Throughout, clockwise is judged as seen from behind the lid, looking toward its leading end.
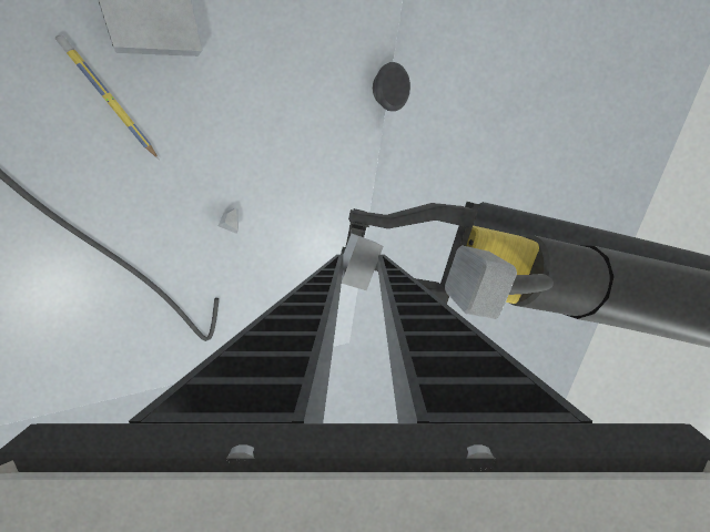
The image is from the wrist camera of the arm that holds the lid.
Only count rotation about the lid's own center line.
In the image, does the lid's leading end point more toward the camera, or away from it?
away
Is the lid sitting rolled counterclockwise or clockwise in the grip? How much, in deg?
21° clockwise
